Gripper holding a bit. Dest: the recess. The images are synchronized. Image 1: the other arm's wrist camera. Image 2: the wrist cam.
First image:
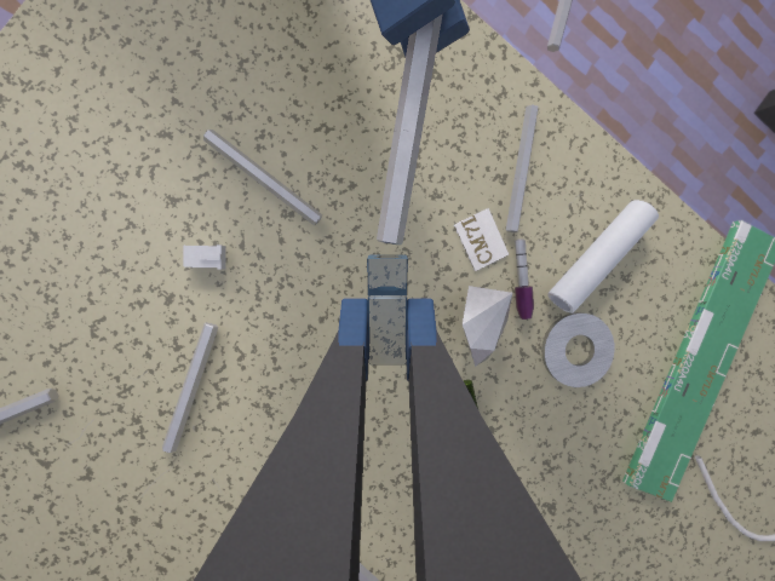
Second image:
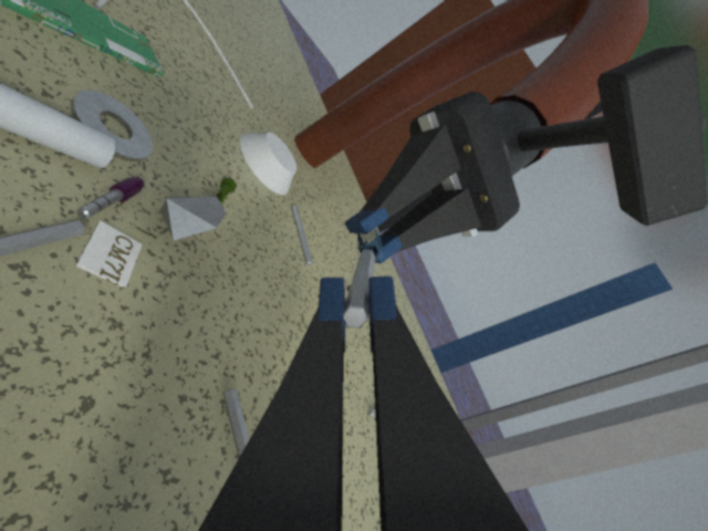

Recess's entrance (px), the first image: (387, 256)
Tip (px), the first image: (389, 243)
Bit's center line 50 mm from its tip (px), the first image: (418, 68)
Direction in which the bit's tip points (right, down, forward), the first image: [-0.17, 0.97, 0.18]
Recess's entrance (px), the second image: (371, 252)
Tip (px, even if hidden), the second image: (367, 256)
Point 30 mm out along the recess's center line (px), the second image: (374, 277)
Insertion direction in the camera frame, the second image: [0.00, -0.40, 0.91]
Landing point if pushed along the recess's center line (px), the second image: (366, 253)
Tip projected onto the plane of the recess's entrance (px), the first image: (389, 256)
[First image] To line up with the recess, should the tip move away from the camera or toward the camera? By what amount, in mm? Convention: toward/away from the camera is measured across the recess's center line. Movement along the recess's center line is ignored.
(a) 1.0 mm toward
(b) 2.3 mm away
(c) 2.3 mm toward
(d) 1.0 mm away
c
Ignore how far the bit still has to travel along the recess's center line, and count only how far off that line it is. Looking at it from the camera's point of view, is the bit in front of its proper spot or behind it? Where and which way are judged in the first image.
behind
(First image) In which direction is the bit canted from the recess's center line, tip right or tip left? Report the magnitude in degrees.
Left, 10°
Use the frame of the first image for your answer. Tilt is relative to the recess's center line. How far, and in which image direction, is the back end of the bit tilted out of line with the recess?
10° to the right
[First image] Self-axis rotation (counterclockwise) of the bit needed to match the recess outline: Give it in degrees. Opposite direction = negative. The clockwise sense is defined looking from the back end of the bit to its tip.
2
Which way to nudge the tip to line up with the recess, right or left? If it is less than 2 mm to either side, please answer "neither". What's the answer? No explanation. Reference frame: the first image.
neither
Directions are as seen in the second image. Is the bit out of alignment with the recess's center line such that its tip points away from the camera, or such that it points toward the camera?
Away
